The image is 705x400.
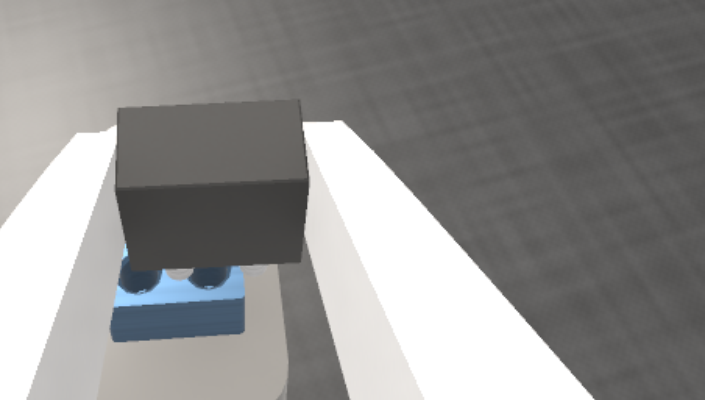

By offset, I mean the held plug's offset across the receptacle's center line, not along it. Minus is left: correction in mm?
-7.3 mm
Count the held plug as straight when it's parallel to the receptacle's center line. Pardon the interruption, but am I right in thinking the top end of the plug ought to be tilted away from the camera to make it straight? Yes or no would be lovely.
Yes
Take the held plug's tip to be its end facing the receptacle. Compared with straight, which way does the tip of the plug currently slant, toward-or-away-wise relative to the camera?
Away from the camera
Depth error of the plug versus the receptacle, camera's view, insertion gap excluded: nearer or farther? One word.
nearer
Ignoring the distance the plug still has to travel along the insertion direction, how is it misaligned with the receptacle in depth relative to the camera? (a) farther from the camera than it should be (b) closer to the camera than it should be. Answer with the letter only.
b
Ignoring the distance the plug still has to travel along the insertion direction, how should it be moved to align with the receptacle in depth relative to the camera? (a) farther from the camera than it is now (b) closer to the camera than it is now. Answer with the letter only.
a
